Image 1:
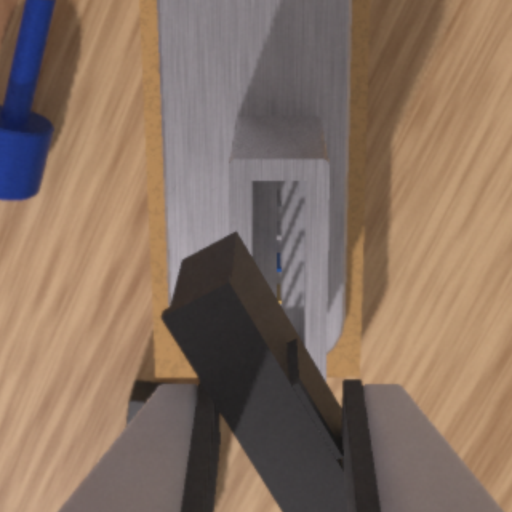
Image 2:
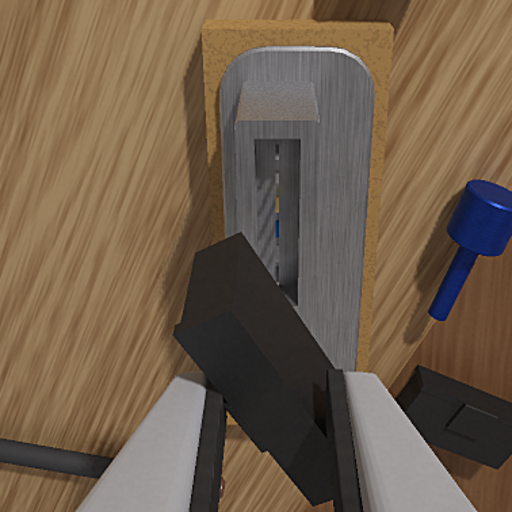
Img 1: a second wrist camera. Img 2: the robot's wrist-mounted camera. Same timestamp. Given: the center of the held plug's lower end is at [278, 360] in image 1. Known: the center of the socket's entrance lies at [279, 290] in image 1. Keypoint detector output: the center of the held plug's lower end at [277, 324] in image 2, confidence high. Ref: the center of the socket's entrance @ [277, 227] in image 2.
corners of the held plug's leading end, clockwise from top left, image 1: [182, 258], [236, 229], [370, 456], [318, 482]
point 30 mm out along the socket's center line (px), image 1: [280, 389]
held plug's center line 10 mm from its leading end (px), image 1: [279, 396]
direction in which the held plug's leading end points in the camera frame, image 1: [-0.01, -0.22, 0.98]
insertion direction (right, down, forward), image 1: [-0.01, -0.28, 0.96]
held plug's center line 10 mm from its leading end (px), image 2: [276, 367]
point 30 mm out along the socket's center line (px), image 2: [276, 316]
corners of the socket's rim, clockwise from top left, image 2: [254, 138], [300, 138], [297, 305], [256, 305]
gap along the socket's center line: 27.9 mm
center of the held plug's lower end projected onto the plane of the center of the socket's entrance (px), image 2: [278, 240]
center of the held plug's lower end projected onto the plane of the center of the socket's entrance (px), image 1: [278, 272]

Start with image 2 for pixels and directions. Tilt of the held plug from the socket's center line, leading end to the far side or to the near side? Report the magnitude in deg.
near side, 4°

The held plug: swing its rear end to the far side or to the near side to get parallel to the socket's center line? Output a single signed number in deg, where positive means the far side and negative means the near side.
-4

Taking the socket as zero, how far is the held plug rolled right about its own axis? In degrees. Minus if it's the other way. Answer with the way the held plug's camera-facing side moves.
-29

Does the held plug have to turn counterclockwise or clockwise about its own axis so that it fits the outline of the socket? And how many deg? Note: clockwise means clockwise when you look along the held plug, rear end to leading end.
clockwise, 29°

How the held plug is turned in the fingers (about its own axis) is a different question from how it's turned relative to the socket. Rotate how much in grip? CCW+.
-29°

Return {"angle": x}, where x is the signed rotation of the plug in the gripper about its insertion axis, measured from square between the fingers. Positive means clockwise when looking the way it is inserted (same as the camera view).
{"angle": -29}

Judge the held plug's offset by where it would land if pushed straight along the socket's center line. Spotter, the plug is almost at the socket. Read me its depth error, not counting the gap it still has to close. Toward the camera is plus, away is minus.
-3.2 mm

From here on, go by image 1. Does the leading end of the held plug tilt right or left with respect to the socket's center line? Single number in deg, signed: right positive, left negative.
0
